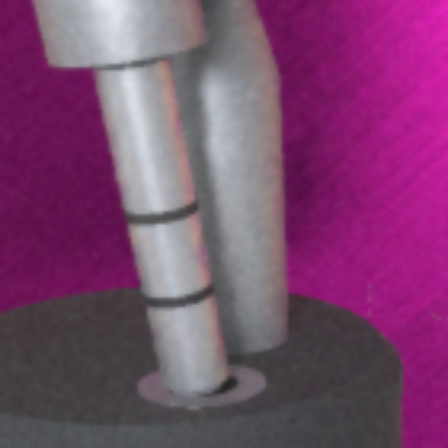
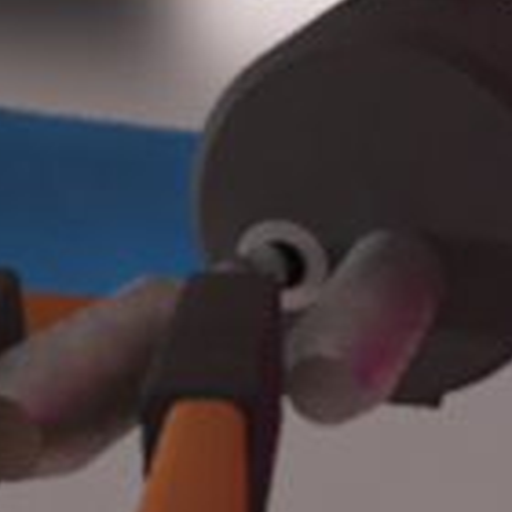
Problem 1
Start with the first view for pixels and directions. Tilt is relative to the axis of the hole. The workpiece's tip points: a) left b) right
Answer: b

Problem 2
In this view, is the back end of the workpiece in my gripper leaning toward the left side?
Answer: Yes

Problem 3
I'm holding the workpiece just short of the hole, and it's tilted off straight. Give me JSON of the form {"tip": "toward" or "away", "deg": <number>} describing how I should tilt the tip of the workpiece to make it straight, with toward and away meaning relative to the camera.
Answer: {"tip": "toward", "deg": 2.2}

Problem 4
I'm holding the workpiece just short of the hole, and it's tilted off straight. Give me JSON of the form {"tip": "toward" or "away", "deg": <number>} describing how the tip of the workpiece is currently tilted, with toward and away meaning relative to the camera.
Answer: {"tip": "away", "deg": 2.2}

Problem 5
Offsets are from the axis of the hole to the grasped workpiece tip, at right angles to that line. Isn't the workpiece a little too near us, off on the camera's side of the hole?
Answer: Yes

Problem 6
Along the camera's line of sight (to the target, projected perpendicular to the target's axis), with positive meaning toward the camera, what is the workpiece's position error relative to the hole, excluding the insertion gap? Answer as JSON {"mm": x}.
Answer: {"mm": 1.9}

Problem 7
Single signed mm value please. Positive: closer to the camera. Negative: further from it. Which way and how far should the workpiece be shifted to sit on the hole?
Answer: -1.9
